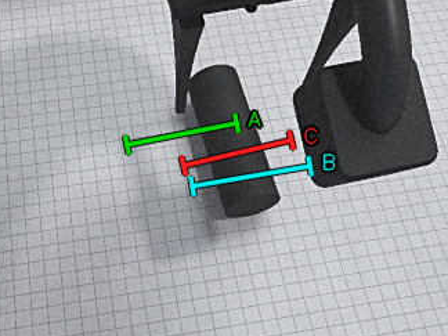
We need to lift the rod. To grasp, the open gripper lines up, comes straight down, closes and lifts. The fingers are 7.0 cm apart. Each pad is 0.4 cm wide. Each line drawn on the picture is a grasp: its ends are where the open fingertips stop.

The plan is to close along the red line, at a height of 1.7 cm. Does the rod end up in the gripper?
Yes
